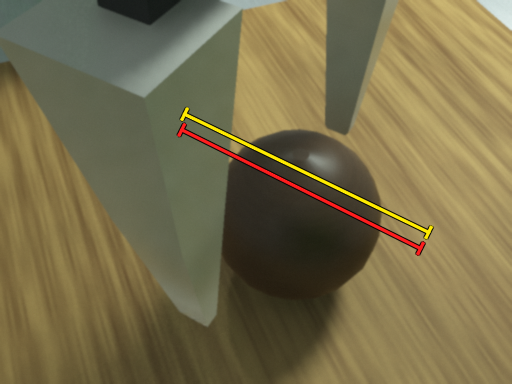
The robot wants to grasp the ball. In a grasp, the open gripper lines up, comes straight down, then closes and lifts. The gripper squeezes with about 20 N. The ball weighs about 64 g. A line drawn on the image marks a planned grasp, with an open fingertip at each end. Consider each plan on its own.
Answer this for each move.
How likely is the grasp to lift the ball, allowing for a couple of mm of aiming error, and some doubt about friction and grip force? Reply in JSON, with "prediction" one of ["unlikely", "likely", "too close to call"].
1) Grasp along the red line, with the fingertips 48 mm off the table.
{"prediction": "unlikely"}
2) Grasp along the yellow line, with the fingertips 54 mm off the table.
{"prediction": "unlikely"}
